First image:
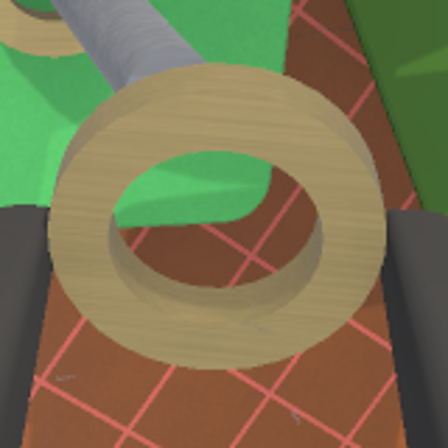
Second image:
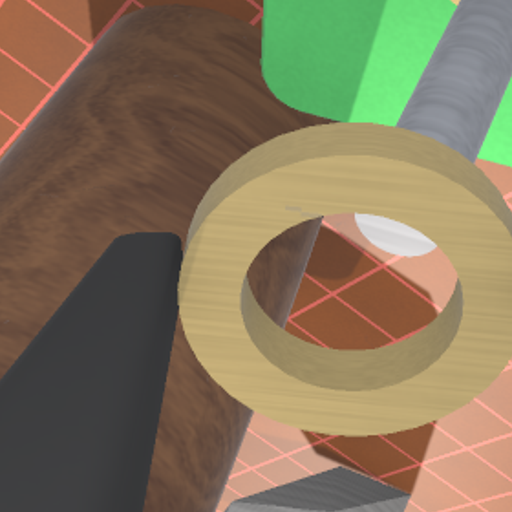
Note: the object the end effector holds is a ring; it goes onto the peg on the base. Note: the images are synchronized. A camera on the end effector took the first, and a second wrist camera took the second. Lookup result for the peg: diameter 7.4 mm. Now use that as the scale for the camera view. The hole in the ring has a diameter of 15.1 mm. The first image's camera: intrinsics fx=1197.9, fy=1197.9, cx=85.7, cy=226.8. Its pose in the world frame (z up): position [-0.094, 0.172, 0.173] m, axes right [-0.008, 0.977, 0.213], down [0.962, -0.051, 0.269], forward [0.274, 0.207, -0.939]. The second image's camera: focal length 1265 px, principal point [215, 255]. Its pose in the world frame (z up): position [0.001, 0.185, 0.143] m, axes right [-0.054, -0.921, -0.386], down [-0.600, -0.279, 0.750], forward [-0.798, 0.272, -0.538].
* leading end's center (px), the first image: [215, 206]
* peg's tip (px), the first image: [170, 91]
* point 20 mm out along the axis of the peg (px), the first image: [252, 190]
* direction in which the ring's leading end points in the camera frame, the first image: [0.10, -0.57, 0.82]
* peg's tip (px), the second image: [398, 220]
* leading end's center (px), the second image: [351, 267]
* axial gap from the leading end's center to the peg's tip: 11.5 mm
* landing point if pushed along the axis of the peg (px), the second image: [398, 171]
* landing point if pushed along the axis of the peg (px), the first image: [172, 149]
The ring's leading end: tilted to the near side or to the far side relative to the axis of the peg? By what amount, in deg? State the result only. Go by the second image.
far side, 14°
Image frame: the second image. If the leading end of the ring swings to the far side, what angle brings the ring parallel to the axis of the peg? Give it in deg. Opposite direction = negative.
-14
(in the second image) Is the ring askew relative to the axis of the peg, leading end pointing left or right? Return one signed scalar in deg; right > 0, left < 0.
-14
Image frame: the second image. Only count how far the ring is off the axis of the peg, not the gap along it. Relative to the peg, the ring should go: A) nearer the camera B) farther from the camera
B
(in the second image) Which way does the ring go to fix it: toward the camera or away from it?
Away from the camera, 4.7 mm.
